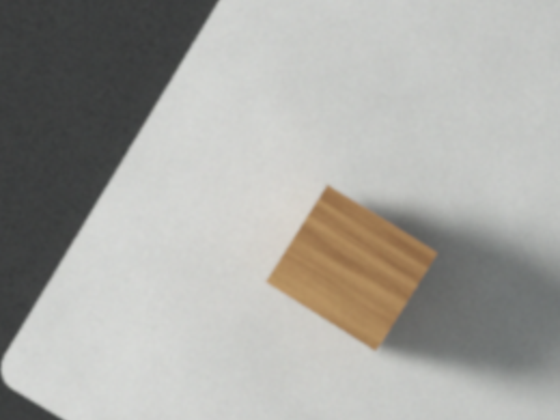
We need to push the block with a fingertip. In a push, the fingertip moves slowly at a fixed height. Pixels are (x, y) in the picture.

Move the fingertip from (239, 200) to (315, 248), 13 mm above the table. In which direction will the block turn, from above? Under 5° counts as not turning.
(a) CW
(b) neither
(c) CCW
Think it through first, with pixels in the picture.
In the picture, it goes mostly right.
The center of mass is at (352, 270).
The push's line passes through the center of mass.
Pushing right, through the center of mass, slides it with almost no turn.
Answer: b
